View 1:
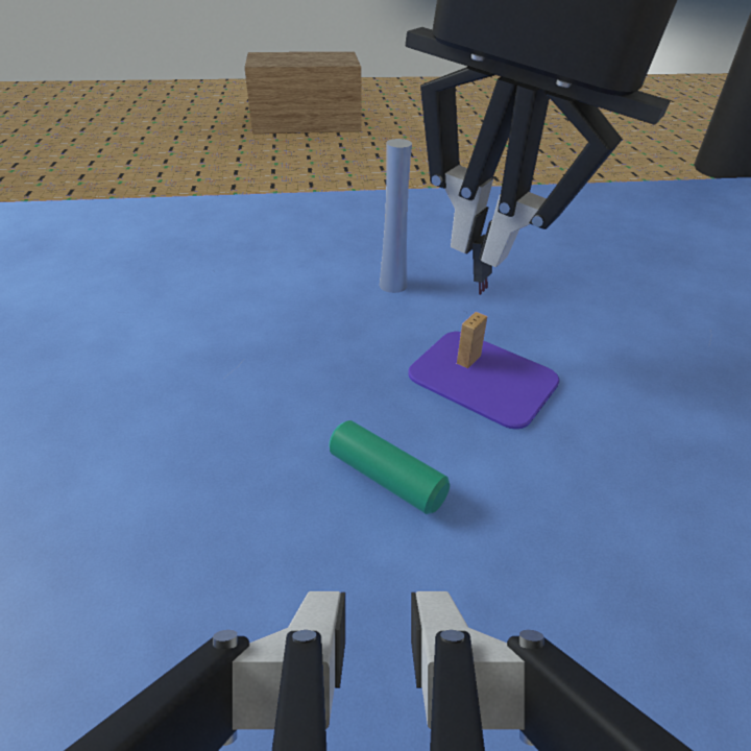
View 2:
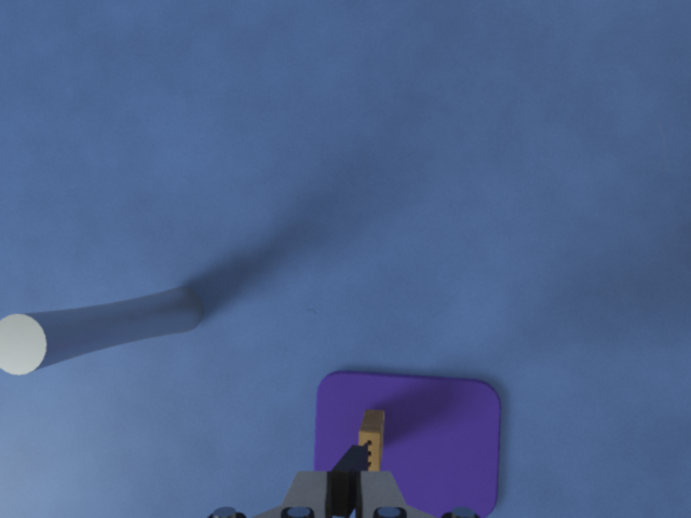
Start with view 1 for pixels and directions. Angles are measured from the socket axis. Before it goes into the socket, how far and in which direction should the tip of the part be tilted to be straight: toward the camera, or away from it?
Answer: 4° away from the camera
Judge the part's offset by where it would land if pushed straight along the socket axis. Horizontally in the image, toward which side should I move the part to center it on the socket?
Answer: The left.
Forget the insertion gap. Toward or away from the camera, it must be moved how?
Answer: Toward the camera
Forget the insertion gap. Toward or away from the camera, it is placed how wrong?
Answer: Too far away from the camera
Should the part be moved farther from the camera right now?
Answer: No
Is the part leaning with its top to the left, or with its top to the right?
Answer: Top to the left
